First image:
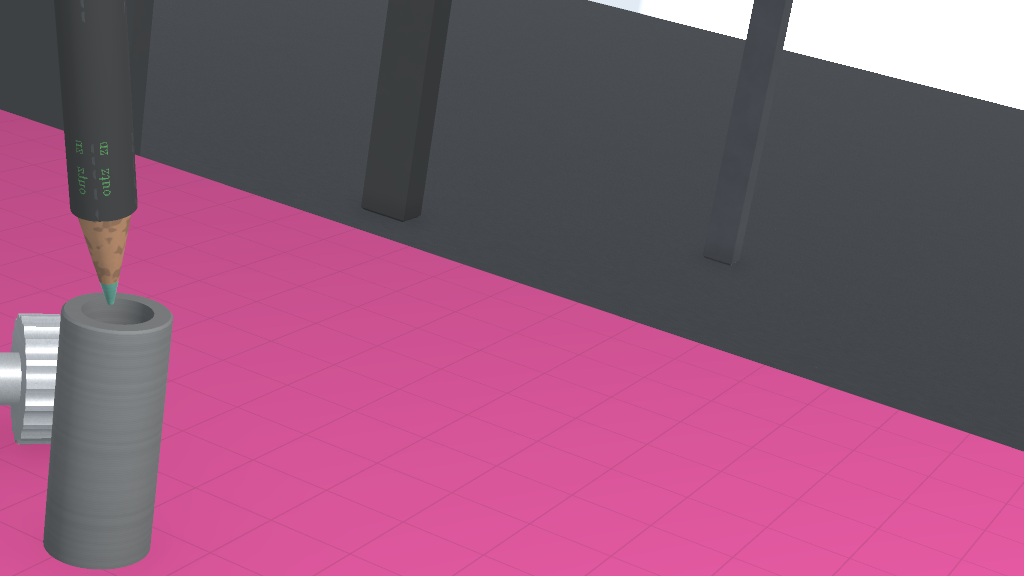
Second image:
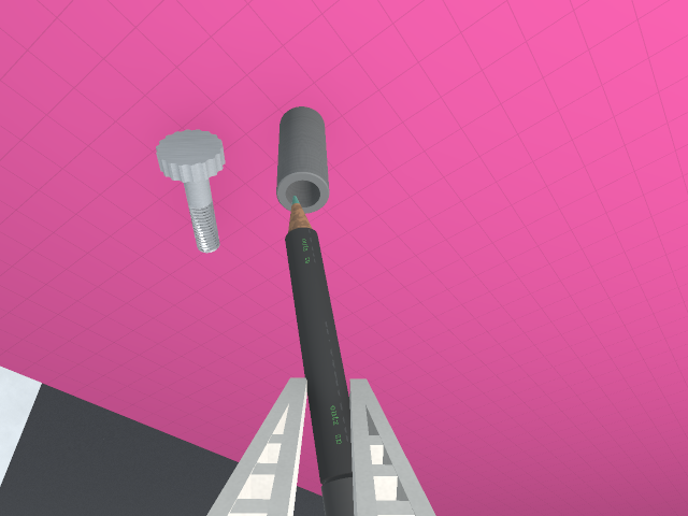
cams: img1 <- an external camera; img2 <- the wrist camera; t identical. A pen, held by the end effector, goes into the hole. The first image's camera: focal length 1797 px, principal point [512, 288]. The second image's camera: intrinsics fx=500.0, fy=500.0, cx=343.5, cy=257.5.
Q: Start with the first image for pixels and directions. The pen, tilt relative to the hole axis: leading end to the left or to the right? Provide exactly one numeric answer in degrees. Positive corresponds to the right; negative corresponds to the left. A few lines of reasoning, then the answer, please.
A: Leading end at [110, 303]
30 mm back along its center line: [99, 133]
If it were straight, that would be at [126, 123]
The difference has a component of 26.0 px to the left
At about 6.65 px/mm, that's 26.0 / 6.65 = 3.9 mm
Its rear end leans asin(3.9 / 30) = 7° that way, so its leading end points to the right
Final answer: 7

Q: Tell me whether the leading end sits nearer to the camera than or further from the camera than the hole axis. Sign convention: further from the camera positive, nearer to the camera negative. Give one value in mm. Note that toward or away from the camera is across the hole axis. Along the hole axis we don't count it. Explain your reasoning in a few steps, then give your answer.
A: The first image: leading end at [110, 303], hole at [117, 311]
The second image: leading end at [294, 196], hole at [302, 194]
Let g be the gap along the axis, d the offset away from the first image's camera, and s the offset to the right in the first image
s ≈ -1.3 mm
In the first image it looks 1.2 mm out along the axis: 0.93 g + 0.36 d = 1.2
In the second image it looks -2.8 mm across the axis (right is positive): -0.98 d + 0.19 s = -2.8
Solving: g = 0.3 mm, d = 2.6 mm
Final answer: 2.6

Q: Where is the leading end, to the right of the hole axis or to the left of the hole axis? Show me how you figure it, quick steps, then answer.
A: Leading end at [110, 303], hole at [117, 311]
Gap along the axis ≈ 0.3 mm
Pushed straight in, it lands at [110, 304]
Its miss has a component of 8.0 px to the left
Scale that way ≈ 6.38 px/mm
Offset = 8.0 / 6.38 = 1.3 mm
Final answer: left

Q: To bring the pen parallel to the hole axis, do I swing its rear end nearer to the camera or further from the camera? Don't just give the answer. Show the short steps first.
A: If it were straight, the pen would be seen about 69° from end-on
It's seen about 60° from end-on
Its rear end leans 69 - 60 = 9° nearer to the camera, so its leading end points further from the camera
Final answer: further

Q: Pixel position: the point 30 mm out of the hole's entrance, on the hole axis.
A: [133, 130]

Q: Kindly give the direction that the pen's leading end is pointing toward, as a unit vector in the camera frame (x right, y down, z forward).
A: [-0.05, 0.87, 0.49]

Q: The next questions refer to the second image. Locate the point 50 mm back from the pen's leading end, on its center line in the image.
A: [317, 330]

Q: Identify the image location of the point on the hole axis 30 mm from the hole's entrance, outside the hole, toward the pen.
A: [303, 259]

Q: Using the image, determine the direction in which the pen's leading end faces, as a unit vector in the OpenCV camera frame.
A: [-0.18, -0.81, 0.56]

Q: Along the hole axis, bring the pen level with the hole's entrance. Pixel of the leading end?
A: [294, 196]
